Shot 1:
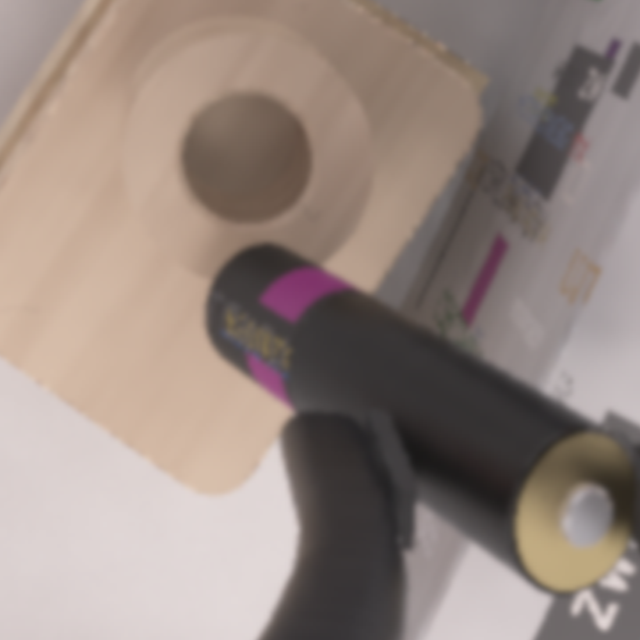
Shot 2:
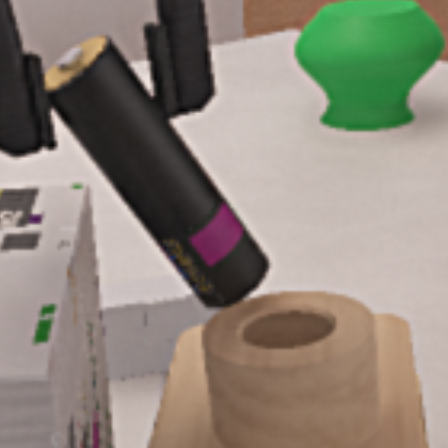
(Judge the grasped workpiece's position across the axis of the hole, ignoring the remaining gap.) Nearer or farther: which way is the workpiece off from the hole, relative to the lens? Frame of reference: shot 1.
Farther

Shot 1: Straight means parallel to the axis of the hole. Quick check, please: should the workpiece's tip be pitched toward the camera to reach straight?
No

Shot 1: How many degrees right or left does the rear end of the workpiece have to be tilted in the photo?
24.2° left.

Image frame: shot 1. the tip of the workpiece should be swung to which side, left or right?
right
